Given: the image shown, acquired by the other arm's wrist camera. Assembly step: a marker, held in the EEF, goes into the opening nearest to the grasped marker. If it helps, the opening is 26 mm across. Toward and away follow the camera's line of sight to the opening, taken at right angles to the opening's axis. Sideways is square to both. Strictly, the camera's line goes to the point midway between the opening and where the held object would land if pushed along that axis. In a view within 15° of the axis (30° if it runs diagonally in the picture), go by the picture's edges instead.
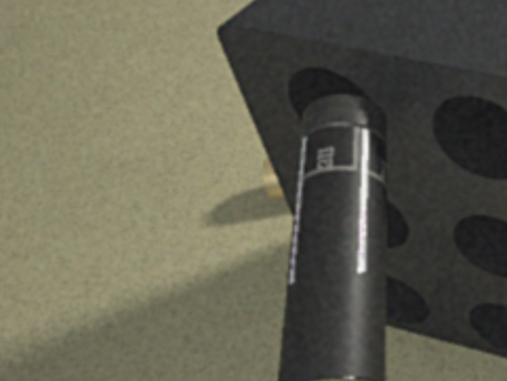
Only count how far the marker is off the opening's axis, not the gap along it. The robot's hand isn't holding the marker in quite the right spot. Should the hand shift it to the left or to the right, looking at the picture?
It should shift it to the left.

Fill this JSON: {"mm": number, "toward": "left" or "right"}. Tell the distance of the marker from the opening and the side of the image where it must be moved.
{"mm": 3.0, "toward": "left"}

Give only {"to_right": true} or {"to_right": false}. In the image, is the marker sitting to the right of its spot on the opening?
{"to_right": true}

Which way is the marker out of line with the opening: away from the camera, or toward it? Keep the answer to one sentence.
It is out of line toward the camera.

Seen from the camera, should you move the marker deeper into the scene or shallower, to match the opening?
Deeper

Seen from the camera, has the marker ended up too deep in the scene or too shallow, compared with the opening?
Too shallow

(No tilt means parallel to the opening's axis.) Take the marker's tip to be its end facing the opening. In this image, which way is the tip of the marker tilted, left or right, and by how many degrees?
Left, 28 degrees

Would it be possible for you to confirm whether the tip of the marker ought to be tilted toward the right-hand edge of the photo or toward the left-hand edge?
It ought to be tilted toward the right-hand edge.
